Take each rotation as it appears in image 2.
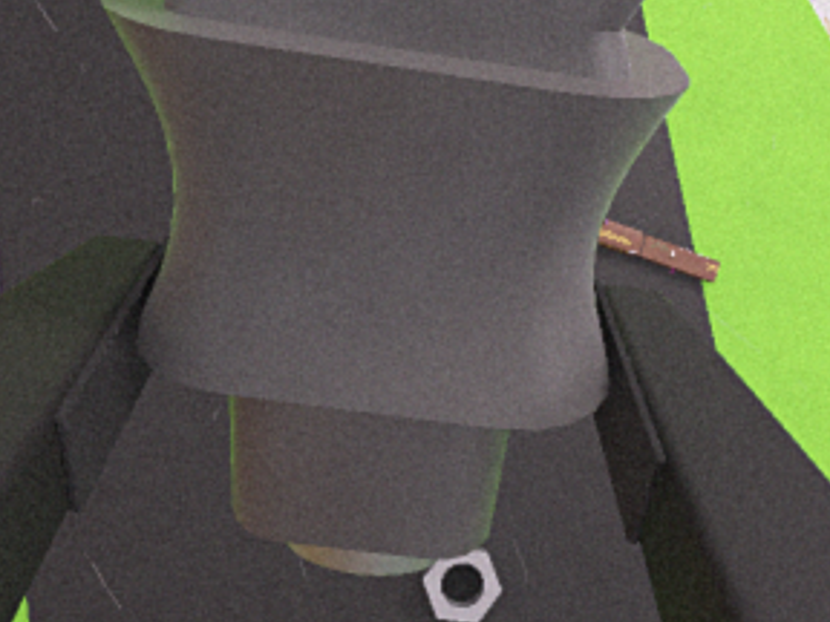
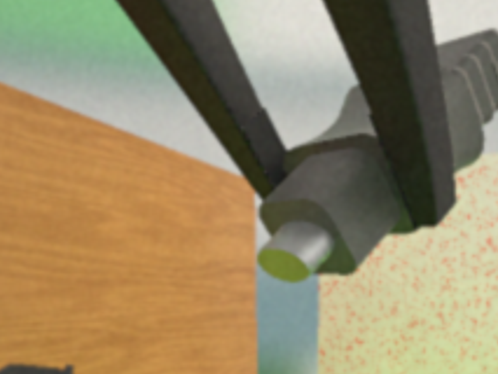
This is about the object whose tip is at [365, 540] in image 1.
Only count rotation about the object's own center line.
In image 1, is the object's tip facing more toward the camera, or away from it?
away

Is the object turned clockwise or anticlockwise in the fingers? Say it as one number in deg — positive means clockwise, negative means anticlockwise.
-5

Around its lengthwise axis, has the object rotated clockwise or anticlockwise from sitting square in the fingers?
anticlockwise
